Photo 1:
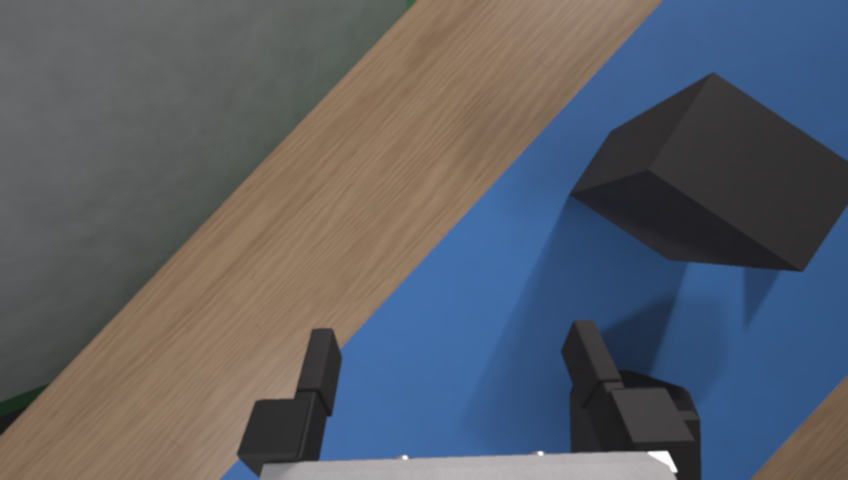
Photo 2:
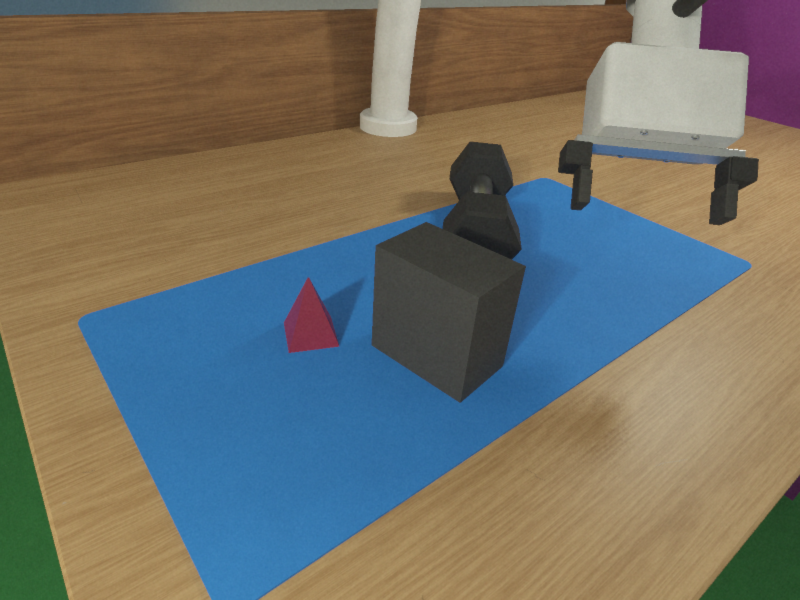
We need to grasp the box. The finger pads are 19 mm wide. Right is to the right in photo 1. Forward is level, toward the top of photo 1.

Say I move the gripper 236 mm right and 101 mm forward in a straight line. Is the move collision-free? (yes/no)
yes
